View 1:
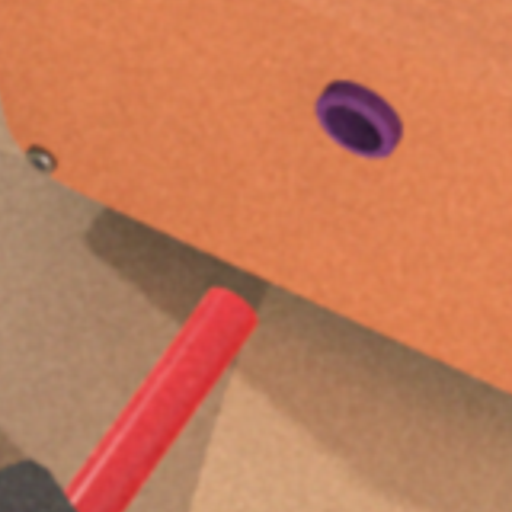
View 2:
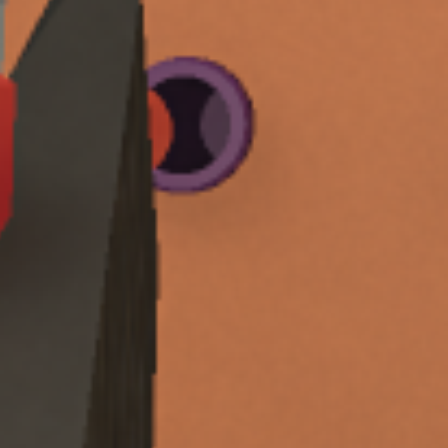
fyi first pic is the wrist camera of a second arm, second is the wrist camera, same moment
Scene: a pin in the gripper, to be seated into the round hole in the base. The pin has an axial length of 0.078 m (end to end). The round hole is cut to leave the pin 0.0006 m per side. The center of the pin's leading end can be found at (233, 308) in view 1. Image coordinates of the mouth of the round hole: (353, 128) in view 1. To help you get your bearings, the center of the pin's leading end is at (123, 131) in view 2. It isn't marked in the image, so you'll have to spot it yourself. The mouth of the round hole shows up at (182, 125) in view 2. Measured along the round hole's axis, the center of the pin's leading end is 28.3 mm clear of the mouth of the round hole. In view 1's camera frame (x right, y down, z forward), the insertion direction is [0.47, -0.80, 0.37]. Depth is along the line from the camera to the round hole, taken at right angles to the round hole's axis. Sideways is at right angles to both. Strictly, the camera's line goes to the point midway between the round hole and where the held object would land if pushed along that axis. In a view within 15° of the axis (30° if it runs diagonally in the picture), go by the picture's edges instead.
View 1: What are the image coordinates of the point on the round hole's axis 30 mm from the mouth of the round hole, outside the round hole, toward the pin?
(228, 317)

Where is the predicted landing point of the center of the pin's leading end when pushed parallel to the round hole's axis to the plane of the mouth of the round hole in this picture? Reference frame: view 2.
(190, 129)

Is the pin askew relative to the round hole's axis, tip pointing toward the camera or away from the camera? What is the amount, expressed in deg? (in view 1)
Toward, 1°

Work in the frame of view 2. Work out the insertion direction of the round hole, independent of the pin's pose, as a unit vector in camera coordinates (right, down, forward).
[0.00, 0.16, 0.99]

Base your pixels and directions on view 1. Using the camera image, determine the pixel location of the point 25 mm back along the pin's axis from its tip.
(114, 473)

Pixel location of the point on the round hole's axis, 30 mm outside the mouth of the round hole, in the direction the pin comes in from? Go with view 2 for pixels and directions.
(108, 126)

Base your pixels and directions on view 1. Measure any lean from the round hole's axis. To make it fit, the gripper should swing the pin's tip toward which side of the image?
Left

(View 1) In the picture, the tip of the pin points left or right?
right

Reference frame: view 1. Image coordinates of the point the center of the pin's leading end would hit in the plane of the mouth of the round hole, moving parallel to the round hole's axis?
(350, 131)
